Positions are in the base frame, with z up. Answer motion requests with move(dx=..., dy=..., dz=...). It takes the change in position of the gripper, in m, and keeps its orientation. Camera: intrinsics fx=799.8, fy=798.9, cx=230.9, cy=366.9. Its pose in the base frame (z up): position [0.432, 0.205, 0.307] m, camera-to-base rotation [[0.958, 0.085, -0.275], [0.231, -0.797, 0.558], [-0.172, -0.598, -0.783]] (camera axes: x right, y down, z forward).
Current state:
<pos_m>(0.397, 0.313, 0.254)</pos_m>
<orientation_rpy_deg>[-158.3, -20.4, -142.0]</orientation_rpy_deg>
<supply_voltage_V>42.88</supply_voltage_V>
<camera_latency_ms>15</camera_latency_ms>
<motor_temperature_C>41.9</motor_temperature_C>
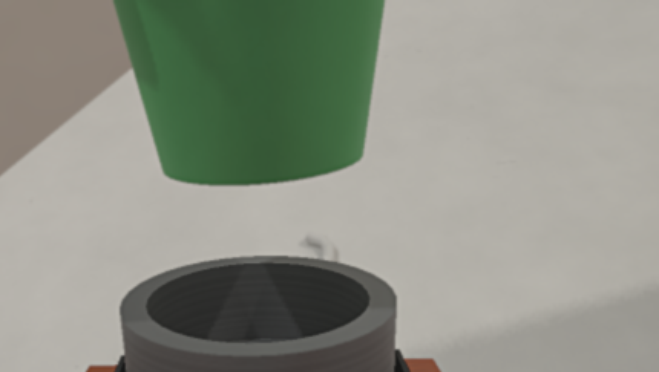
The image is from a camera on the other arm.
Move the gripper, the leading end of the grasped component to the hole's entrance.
move(dx=0.000, dy=-0.015, dz=-0.015)
